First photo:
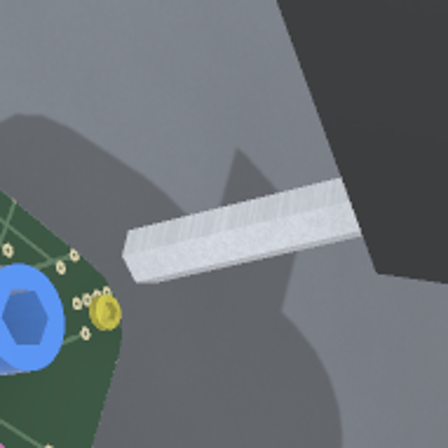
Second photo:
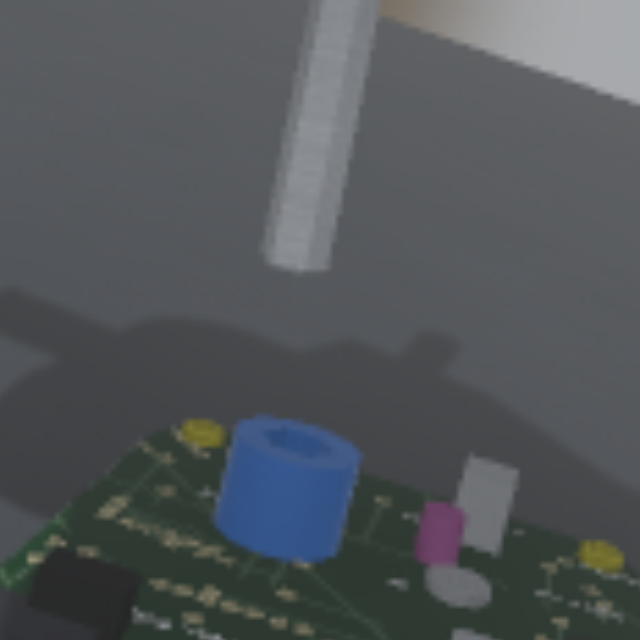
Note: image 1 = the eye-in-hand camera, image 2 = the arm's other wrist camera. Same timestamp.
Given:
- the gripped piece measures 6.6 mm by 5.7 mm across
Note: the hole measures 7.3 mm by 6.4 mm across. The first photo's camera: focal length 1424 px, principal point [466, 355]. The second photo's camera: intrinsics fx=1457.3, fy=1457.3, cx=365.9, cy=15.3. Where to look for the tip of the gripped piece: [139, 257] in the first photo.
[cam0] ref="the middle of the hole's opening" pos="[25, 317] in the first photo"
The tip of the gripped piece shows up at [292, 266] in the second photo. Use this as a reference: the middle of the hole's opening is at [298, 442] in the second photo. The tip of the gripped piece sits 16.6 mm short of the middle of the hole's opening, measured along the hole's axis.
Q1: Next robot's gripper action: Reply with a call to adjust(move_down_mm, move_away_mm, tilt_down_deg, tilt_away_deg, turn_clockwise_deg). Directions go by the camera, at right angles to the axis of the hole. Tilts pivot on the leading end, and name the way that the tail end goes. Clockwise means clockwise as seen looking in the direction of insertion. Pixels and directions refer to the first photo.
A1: adjust(4.3, -1.8, 2, -2, 1)
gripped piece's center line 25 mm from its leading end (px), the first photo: [329, 212]
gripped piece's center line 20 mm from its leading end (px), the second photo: [333, 61]
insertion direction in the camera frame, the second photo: [-0.24, 0.97, 0.03]
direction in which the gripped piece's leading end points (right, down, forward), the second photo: [-0.19, 0.98, 0.02]
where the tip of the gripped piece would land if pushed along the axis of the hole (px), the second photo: [251, 432]
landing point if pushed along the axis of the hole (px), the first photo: [28, 278]
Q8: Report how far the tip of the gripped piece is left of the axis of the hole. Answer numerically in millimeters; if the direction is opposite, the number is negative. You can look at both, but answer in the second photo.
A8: 4.6
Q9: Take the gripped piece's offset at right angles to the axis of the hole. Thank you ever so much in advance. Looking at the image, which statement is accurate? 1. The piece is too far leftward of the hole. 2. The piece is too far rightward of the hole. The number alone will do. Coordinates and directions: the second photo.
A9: 1
